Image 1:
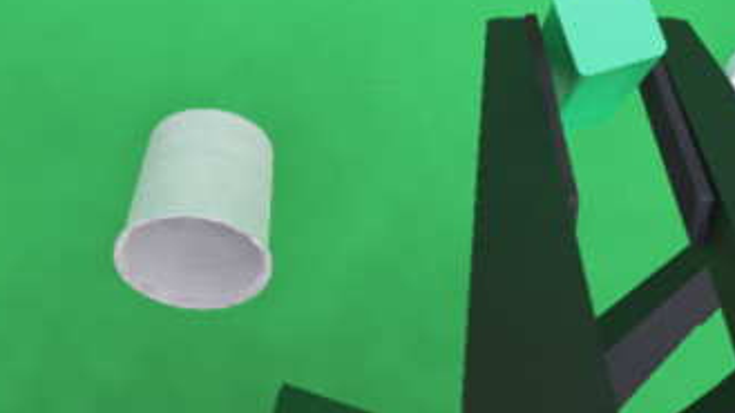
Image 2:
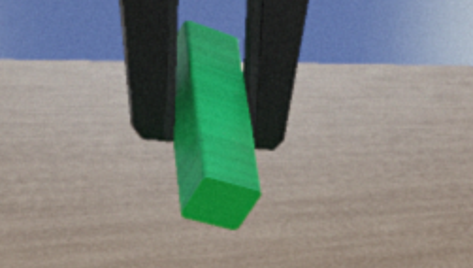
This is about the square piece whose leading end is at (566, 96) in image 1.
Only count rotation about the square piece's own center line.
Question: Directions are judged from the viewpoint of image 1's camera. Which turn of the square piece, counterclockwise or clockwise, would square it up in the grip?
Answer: clockwise

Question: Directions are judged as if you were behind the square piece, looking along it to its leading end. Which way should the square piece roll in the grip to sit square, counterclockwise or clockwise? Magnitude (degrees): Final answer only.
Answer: clockwise, 16 degrees

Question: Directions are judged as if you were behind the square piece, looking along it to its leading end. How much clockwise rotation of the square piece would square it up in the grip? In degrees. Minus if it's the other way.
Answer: 16

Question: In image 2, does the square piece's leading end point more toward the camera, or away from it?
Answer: toward
